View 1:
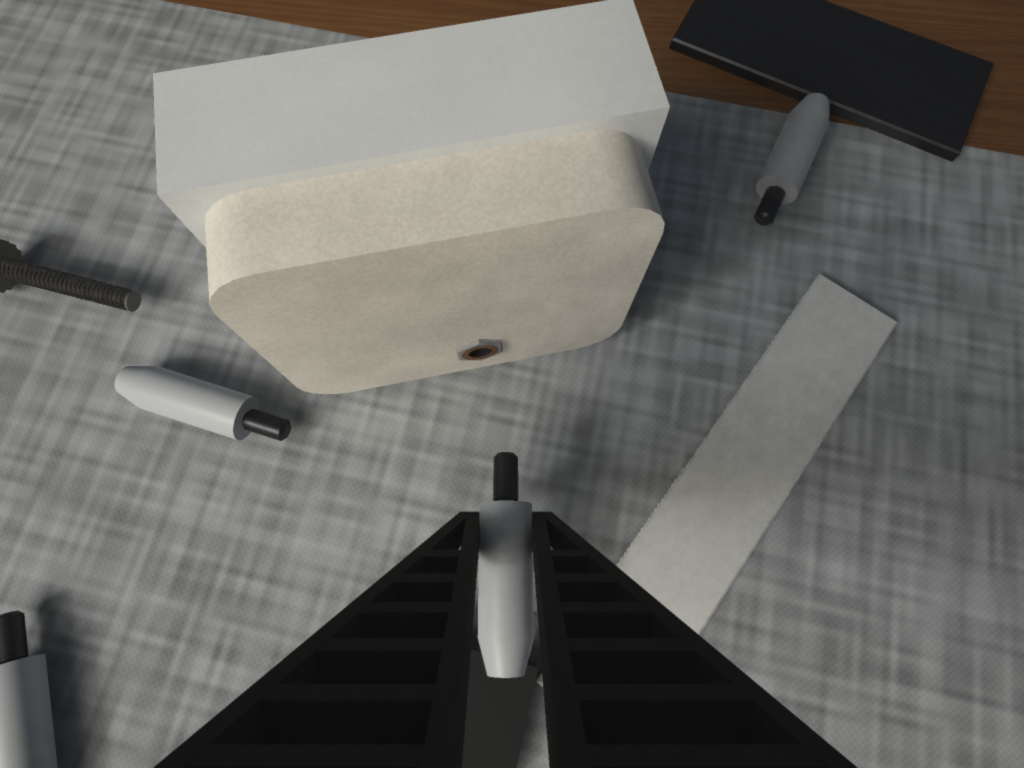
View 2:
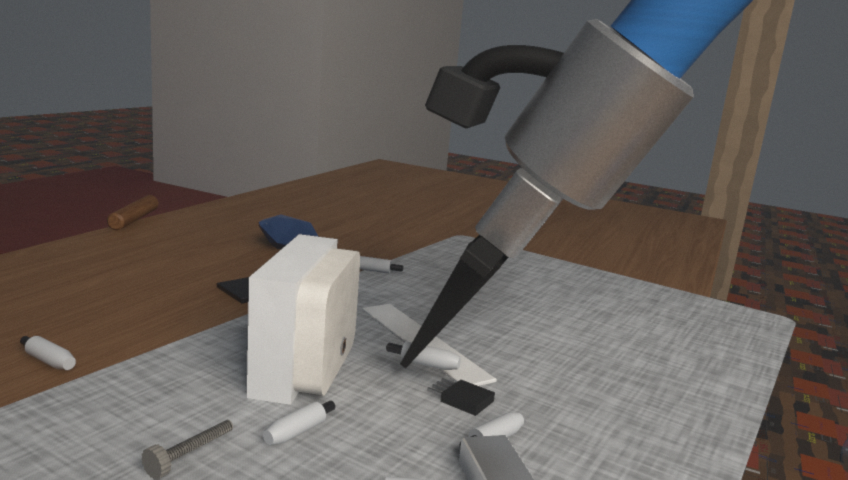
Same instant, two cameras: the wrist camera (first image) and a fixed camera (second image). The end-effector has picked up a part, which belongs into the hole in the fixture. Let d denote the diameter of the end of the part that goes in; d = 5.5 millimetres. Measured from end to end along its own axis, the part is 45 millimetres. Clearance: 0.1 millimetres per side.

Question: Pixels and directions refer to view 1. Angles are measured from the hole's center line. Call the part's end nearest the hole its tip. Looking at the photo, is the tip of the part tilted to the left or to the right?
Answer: To the right.

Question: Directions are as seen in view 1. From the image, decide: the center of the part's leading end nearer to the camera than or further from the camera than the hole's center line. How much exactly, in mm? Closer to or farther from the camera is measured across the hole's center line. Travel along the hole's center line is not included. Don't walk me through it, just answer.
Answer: Nearer, 3 mm

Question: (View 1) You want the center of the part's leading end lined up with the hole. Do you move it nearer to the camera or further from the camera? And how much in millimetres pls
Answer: Further, 3 mm
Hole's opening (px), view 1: (480, 352)
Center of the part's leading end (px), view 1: (505, 453)
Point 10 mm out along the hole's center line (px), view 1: (488, 391)
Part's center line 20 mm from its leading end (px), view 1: (505, 546)
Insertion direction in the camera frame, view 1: [-0.20, -0.93, 0.30]
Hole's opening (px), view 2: (344, 346)
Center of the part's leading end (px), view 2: (387, 346)
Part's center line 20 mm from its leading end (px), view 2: (418, 353)
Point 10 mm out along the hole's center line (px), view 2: (360, 348)
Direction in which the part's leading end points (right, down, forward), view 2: [-0.94, -0.17, 0.29]
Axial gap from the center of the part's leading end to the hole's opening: 26 mm
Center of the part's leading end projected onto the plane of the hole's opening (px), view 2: (344, 340)
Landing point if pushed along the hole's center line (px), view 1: (484, 347)
